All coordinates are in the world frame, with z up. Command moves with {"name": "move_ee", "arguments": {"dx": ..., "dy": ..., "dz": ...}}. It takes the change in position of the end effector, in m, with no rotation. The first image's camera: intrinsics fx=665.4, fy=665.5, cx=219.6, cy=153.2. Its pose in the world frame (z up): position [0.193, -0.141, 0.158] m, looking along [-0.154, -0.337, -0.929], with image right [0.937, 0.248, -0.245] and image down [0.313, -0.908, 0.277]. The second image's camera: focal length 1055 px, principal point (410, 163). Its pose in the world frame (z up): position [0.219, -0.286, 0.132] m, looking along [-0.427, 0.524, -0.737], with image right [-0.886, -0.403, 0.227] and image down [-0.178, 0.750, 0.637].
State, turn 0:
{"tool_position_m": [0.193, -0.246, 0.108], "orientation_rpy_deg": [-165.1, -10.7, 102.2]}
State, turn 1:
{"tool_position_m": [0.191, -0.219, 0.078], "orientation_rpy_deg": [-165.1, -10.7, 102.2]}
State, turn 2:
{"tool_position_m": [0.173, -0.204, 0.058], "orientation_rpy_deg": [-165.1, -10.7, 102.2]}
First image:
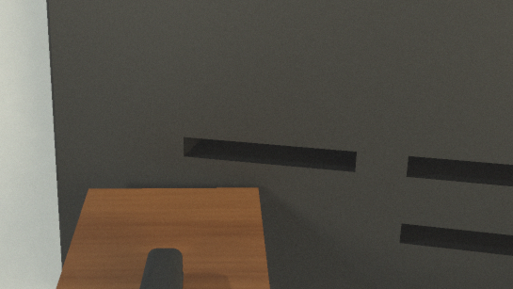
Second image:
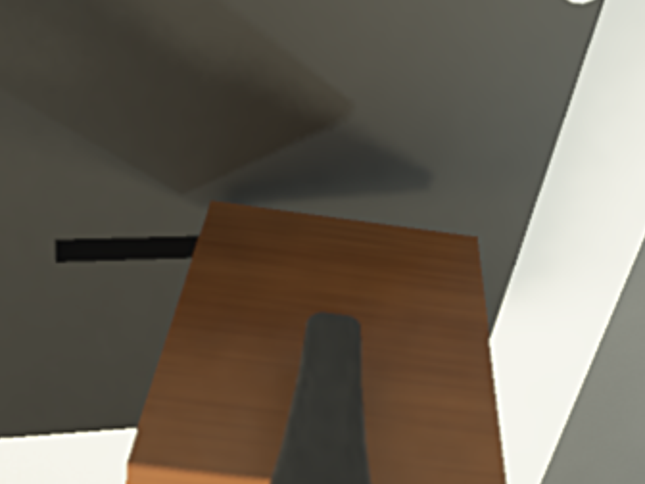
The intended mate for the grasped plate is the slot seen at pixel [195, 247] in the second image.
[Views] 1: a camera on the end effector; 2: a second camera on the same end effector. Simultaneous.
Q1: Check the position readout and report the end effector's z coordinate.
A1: 0.058
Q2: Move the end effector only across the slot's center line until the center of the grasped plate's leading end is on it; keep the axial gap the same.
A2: {"name": "move_ee", "arguments": {"dx": 0.016, "dy": 0.013, "dz": 0.000}}
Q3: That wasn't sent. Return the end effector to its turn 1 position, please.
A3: {"name": "move_ee", "arguments": {"dx": 0.018, "dy": -0.015, "dz": 0.020}}
